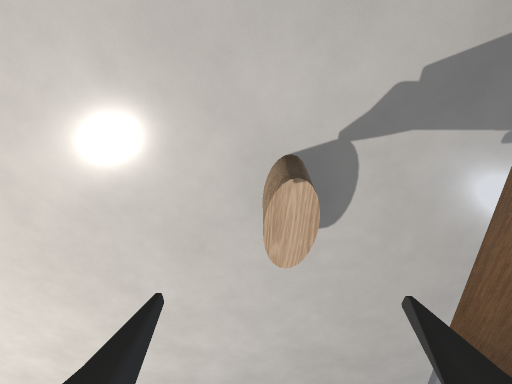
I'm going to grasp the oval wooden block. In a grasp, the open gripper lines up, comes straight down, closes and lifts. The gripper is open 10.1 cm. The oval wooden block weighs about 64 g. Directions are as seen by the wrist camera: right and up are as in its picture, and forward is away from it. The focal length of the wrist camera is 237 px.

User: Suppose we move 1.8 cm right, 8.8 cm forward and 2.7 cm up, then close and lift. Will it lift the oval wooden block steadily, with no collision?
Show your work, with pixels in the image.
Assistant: Open fingertips: (228, 214) and (356, 215)
Their height above the table: 2.4 cm
Way in: clear.
The fingers overlap it by 1.9 cm from their tips.
Width at the pads: 3.9 cm
Once gripped, the pads press on it head-on.
Weight: about 64 g
Center of mass: (287, 211), 0.1 cm horizontally from the middle of where it's gripped
The pads can hold that.
Answer: Yes
